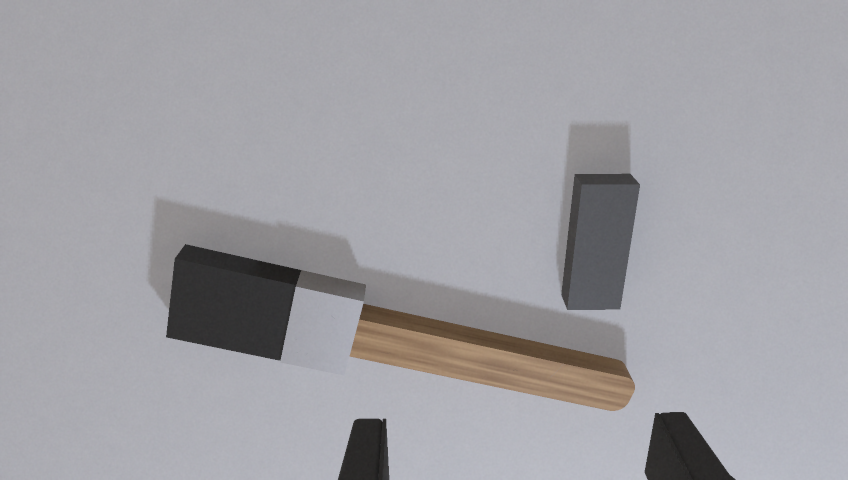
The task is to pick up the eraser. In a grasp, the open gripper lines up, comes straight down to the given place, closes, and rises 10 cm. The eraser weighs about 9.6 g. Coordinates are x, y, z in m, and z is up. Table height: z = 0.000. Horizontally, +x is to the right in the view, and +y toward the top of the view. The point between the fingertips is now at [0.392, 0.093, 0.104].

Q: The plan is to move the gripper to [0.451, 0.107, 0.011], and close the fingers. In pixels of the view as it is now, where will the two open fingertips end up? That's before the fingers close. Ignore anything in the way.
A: [558, 232] and [731, 228]

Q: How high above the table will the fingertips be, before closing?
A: 0.011 m

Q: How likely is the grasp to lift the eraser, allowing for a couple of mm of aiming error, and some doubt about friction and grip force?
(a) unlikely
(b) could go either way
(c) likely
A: b

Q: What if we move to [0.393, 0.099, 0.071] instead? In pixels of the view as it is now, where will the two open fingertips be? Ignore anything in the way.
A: [395, 347] and [618, 342]

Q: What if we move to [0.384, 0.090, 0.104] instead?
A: [355, 457] and [614, 452]

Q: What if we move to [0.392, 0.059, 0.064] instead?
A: [395, 436] and [591, 432]
